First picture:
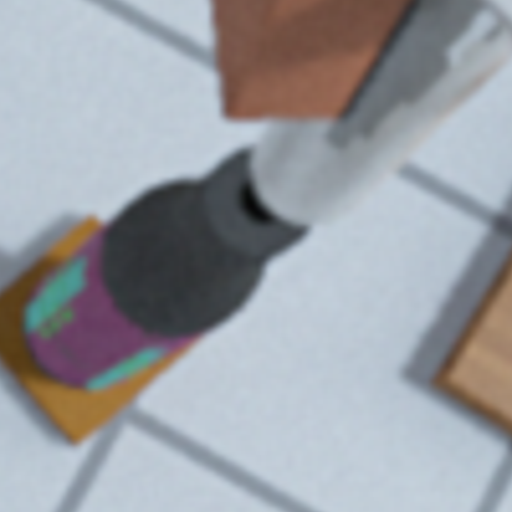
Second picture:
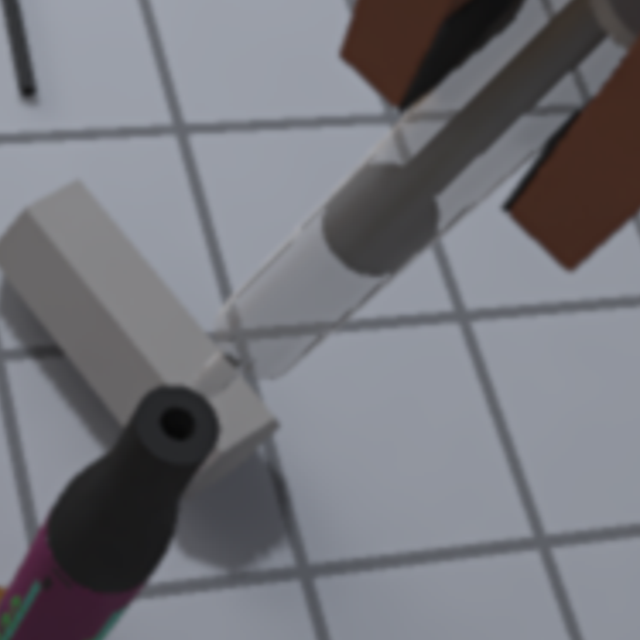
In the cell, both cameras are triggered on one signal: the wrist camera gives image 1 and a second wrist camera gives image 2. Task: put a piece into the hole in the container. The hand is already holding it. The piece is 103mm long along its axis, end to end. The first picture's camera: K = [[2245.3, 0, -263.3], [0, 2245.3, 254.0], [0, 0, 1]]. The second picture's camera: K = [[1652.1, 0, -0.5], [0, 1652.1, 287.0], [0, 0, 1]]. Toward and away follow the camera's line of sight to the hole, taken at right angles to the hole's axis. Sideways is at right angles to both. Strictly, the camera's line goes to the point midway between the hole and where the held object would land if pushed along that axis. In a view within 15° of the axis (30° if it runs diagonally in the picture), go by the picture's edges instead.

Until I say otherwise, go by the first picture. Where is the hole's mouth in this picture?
x=262, y=199
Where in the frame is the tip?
x=287, y=197
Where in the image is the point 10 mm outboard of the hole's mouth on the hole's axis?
x=290, y=179
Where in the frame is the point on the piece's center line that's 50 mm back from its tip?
x=394, y=66
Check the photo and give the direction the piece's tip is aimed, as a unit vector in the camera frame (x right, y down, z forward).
[0.10, 0.15, 0.98]
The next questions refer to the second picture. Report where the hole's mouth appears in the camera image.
x=177, y=423
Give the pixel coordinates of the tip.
x=206, y=385
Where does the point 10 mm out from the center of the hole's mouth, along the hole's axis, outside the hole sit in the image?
x=201, y=387
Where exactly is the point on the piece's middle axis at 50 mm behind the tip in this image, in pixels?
x=411, y=189
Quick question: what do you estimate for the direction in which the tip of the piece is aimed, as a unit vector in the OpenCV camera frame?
[-0.26, 0.40, 0.88]
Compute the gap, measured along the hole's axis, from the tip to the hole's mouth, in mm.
8.8 mm
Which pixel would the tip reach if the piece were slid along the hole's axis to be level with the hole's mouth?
x=186, y=417
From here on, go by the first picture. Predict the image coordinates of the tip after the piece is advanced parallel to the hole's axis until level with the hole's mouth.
x=263, y=215
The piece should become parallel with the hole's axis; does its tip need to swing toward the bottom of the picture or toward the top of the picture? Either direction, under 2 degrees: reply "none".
none
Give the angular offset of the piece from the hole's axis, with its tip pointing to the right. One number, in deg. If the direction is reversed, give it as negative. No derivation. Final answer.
6.8
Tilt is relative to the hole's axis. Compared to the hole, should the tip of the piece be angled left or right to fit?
Left.
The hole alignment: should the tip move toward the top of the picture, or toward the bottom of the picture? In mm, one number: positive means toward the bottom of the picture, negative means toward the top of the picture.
-1.4
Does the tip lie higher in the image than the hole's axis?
no
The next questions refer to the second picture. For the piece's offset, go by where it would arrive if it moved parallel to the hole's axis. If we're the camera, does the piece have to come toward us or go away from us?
toward us
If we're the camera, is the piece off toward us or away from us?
away from us
